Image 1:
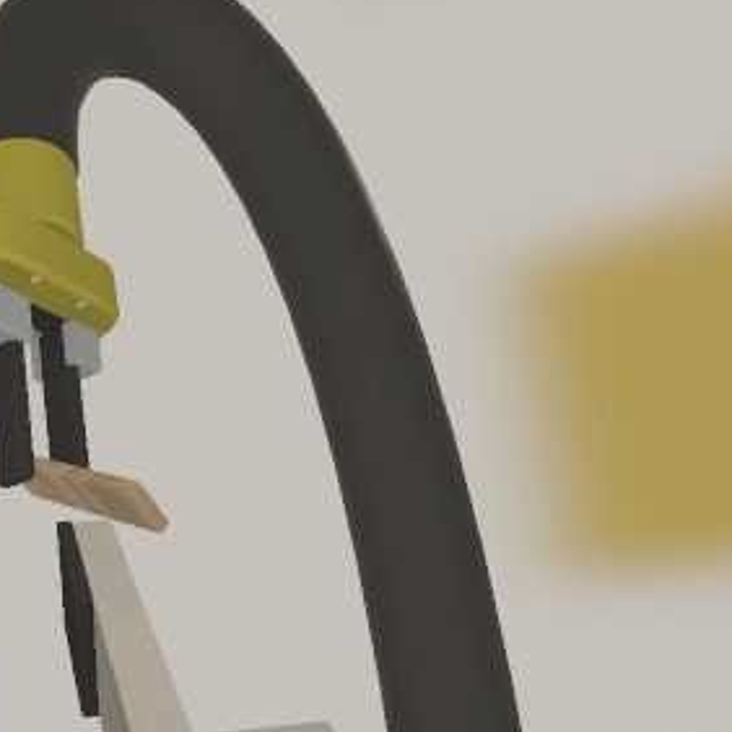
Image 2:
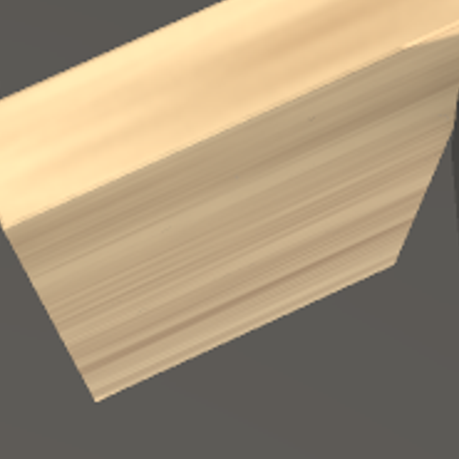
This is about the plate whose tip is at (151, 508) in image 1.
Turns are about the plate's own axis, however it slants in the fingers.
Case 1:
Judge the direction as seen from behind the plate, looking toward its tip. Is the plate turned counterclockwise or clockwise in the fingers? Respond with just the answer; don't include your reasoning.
Counterclockwise

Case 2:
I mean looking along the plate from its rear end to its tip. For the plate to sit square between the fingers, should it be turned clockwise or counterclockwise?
Clockwise

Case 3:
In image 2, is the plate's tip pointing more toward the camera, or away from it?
Away
